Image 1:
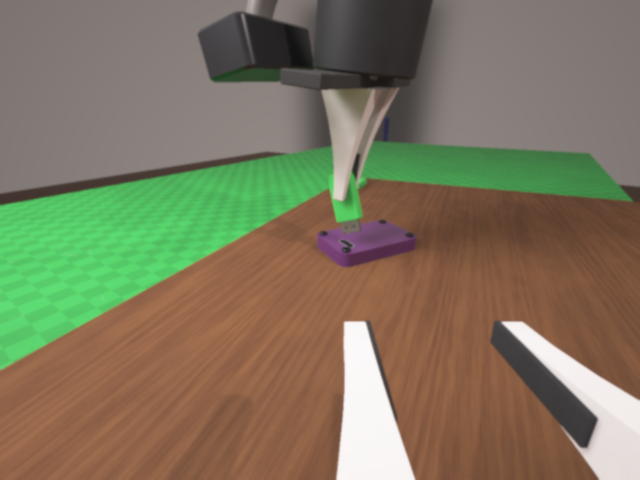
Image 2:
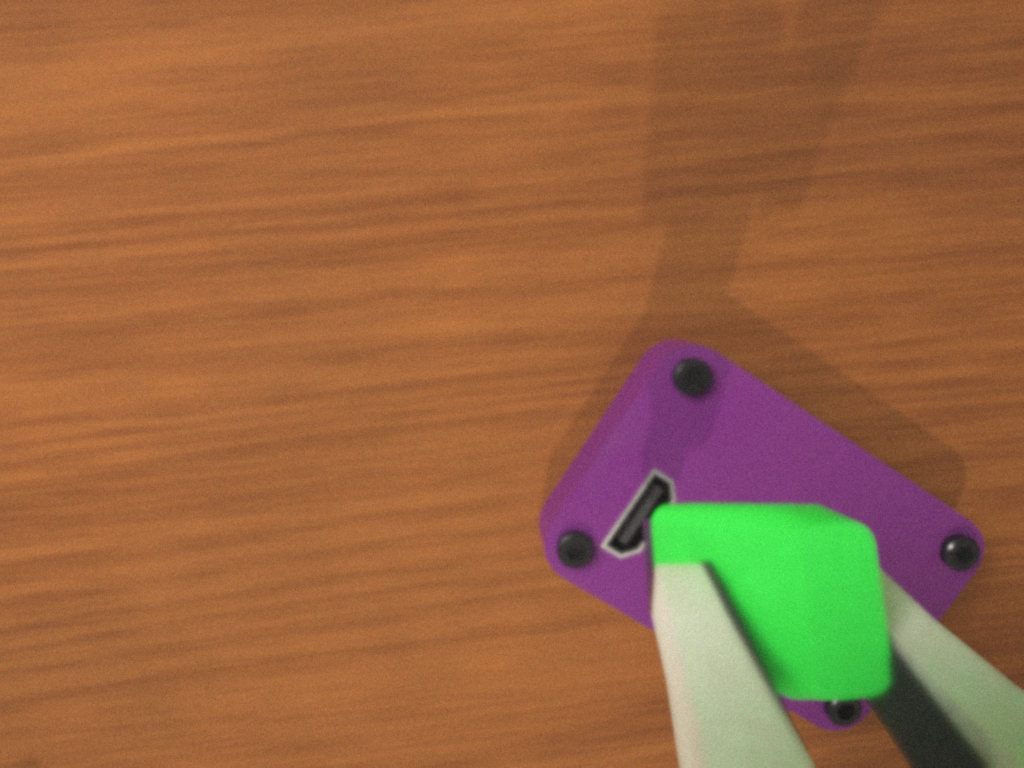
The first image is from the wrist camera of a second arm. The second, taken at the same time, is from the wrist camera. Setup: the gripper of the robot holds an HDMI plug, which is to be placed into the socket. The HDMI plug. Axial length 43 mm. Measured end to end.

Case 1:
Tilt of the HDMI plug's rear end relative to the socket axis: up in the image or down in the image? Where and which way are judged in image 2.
Up

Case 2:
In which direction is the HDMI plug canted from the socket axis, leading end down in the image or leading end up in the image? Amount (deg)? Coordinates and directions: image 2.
18.9 degrees down

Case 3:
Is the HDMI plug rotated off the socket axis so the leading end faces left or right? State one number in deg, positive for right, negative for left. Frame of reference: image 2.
-7.5

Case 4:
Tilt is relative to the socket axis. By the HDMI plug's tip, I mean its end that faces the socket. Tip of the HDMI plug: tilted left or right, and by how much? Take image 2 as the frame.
Left by 7.5°

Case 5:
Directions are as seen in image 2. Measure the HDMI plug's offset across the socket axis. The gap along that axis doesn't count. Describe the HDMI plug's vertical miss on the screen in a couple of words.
Too far down

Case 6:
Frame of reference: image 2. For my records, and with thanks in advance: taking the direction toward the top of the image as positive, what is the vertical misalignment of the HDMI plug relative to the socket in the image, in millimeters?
-4.0 mm

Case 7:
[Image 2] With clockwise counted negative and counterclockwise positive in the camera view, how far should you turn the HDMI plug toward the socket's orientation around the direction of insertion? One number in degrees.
-33.0°

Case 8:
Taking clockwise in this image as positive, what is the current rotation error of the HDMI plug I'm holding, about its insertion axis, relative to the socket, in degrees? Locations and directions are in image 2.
-33.0°
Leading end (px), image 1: x=352, y=232
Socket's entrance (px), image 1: x=346, y=243
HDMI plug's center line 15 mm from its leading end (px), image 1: x=348, y=211
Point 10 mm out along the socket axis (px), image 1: x=347, y=230
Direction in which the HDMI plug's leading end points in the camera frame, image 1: [0.22, 0.97, 0.12]
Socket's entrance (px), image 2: x=642, y=517
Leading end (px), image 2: x=659, y=564
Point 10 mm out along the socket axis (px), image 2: x=659, y=541
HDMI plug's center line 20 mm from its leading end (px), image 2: x=723, y=579
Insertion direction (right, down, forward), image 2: [-0.06, -0.16, 0.99]
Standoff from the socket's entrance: 9.6 mm
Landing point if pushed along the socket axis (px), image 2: x=643, y=539
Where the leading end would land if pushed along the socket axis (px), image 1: x=352, y=244
